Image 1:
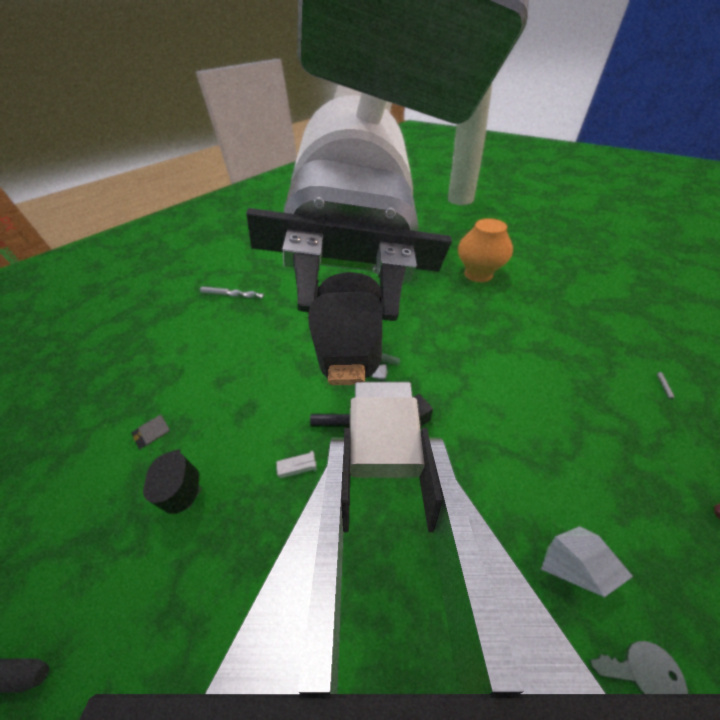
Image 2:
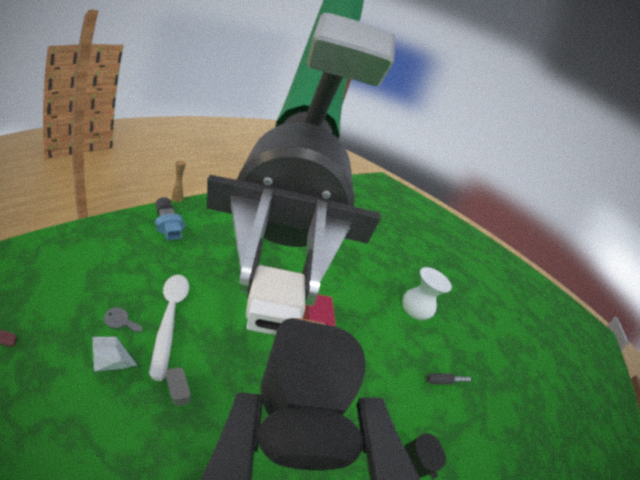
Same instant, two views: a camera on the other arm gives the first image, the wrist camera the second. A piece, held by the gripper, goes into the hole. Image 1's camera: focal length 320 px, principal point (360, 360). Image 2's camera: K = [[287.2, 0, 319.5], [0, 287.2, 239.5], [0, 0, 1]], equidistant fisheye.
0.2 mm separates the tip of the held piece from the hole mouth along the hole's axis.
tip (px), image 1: (346, 382)
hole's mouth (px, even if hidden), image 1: (382, 389)
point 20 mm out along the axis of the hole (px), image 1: (380, 346)
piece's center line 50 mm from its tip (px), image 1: (349, 287)
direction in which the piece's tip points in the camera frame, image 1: [0.00, 0.80, -0.60]
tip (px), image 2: (309, 323)
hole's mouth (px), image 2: (273, 325)
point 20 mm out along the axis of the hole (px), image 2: (267, 367)
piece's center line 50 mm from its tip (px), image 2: (312, 452)
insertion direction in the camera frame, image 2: [-0.04, -0.45, 0.89]
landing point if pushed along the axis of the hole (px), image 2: (309, 323)
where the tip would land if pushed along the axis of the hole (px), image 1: (346, 382)

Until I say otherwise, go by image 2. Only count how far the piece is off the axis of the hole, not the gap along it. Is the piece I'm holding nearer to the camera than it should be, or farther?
It's nearer than it should be.

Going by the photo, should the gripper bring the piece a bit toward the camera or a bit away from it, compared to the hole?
A bit away from the camera, 2.4 mm.

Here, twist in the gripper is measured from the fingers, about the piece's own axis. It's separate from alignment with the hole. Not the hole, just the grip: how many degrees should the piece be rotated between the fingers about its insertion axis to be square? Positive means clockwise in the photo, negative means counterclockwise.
-11°

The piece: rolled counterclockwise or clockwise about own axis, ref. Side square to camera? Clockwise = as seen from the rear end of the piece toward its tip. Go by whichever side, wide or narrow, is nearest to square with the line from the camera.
clockwise

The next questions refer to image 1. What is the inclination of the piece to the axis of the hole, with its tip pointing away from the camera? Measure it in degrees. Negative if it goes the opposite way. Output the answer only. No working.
0

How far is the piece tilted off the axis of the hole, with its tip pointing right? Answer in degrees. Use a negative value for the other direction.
0
